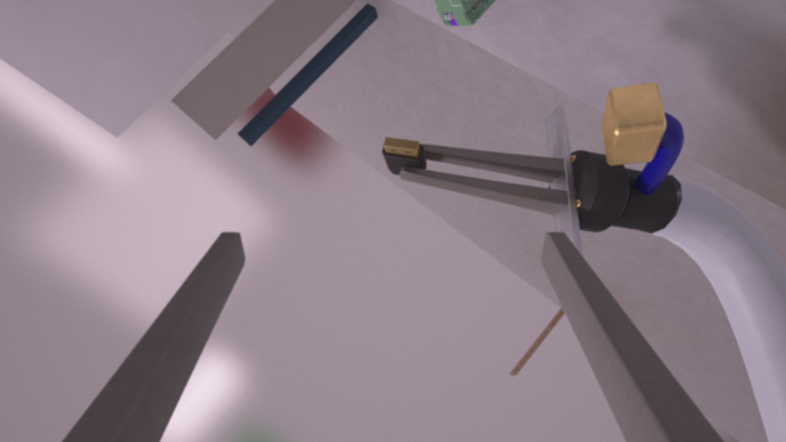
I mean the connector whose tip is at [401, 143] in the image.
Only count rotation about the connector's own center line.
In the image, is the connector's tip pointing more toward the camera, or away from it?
toward

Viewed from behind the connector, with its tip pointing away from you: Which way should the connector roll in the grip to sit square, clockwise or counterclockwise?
clockwise
